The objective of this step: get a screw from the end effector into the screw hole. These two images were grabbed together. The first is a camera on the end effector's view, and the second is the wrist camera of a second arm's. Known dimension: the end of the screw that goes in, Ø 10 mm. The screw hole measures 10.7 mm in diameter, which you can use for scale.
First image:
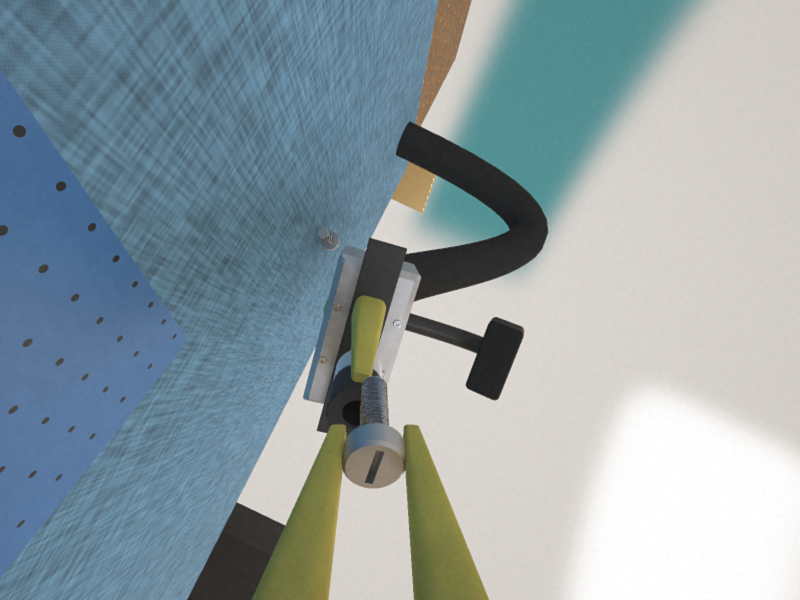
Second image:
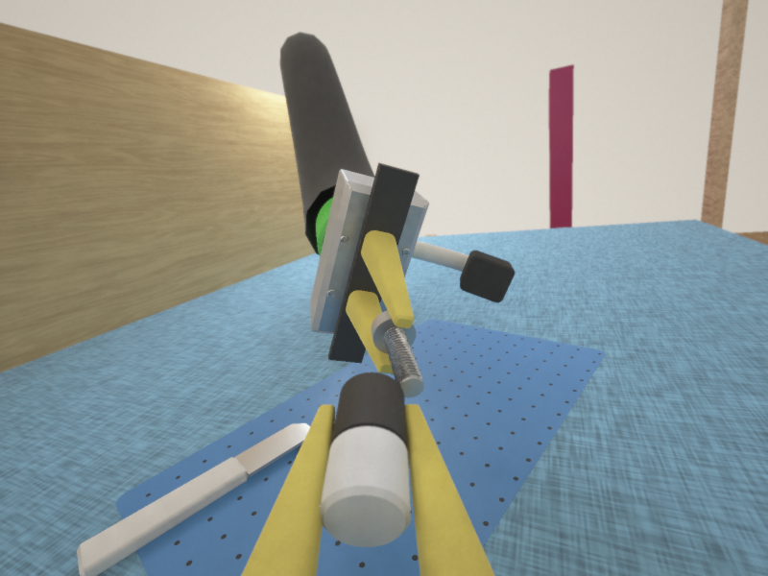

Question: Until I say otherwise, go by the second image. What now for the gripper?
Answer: Swing the screw's tail end 10 degrees right and 3 degrees away from the camera, pivoting on its leading end. Shift the screw 14.1 mm left and 3.4 mm away from the camera. Then push it straight in.
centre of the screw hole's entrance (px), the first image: (355, 414)
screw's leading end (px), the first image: (374, 385)
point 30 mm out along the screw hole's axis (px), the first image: (351, 462)
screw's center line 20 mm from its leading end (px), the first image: (374, 421)
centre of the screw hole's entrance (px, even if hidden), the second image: (372, 397)
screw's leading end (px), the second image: (411, 388)
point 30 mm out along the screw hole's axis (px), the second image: (375, 349)
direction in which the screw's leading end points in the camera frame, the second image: [0.16, 0.45, -0.88]
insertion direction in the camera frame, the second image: [-0.01, 0.42, -0.91]
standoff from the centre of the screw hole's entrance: 0.9 mm
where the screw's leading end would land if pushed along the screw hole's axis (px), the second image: (411, 389)
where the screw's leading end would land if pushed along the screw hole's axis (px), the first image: (374, 384)
